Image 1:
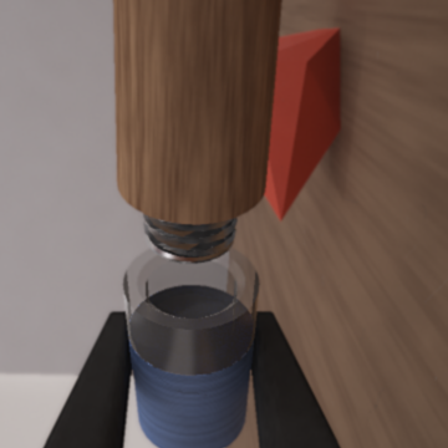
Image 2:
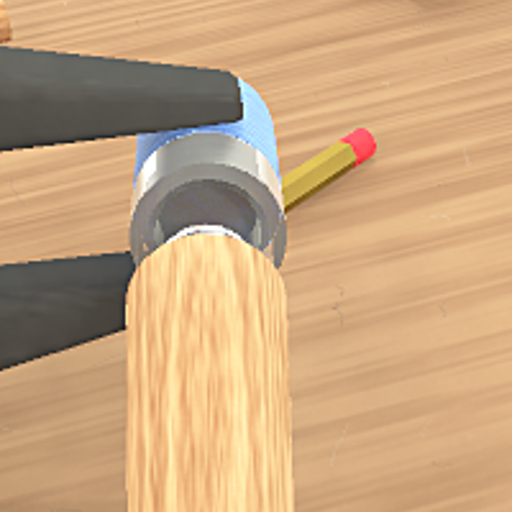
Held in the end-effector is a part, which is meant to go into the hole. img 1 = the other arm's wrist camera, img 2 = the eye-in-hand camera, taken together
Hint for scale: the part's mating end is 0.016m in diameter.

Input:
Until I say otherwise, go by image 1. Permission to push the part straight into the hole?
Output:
Yes. It's lined up and straight, so push it straight in.
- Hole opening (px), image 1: (191, 280)
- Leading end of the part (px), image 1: (189, 236)
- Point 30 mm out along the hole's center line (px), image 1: (190, 128)
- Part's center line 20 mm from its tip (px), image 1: (193, 128)
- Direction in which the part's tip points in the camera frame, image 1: [-0.03, 0.73, 0.68]
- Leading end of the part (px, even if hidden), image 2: (205, 269)
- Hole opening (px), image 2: (208, 239)
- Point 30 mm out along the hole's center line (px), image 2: (210, 337)
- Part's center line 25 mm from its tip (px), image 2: (207, 361)
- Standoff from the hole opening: 0.0103 m
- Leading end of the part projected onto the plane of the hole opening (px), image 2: (205, 238)
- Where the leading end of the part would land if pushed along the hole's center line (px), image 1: (190, 281)
